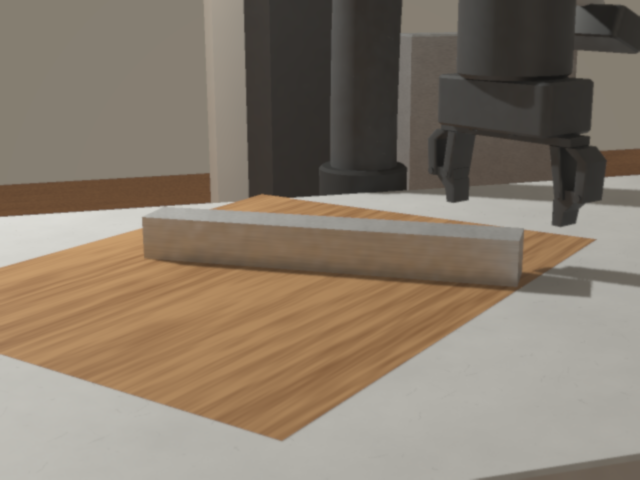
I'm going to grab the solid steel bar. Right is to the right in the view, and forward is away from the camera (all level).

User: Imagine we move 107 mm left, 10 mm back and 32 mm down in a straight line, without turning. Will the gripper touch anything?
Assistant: Yes.
